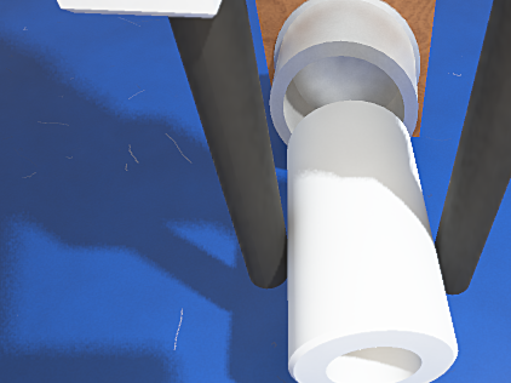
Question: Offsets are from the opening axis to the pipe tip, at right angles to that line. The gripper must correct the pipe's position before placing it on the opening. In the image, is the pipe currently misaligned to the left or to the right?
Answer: To the right
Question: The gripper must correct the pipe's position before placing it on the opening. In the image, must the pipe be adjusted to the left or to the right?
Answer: To the left
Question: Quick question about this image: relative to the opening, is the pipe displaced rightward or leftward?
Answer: It's displaced rightward.
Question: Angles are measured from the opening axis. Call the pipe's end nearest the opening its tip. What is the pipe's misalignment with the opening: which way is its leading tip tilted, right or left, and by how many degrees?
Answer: Left, 7 degrees
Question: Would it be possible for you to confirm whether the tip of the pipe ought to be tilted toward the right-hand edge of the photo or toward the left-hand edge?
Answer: It ought to be tilted toward the right-hand edge.
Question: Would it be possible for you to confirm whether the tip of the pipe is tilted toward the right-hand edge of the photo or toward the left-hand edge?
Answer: It is tilted toward the left-hand edge.
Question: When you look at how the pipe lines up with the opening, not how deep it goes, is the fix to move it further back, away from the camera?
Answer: Yes
